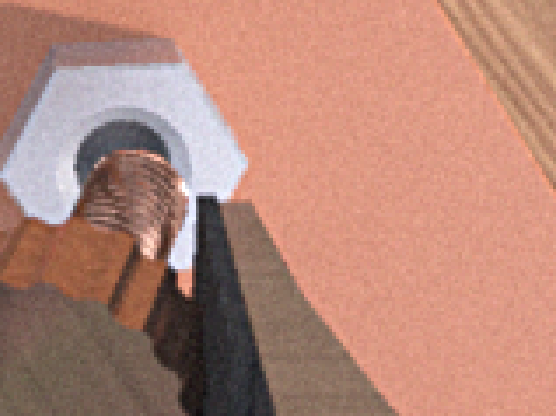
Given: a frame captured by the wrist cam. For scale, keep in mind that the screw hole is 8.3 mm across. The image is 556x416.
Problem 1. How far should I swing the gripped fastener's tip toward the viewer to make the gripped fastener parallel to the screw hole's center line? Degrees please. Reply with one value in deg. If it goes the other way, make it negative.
-7
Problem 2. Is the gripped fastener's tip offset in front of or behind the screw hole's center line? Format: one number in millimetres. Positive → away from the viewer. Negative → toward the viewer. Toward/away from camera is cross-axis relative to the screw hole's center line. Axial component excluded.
-2.9
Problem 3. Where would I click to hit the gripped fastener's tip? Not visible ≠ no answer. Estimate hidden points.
(138, 194)
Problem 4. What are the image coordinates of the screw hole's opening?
(124, 172)
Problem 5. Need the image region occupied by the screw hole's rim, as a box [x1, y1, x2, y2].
[75, 124, 173, 219]
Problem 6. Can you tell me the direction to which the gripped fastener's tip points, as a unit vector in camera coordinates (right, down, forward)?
[0.28, -0.36, 0.89]
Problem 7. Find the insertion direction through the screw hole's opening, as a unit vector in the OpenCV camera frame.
[-0.01, -0.18, 0.98]
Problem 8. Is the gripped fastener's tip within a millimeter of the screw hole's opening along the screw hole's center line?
no
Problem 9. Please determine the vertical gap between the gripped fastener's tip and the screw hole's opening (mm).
15.6
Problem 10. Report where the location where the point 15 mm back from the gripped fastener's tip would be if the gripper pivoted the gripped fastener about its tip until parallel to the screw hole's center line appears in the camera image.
(155, 261)
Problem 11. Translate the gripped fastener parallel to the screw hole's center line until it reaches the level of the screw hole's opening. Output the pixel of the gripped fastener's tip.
(123, 137)
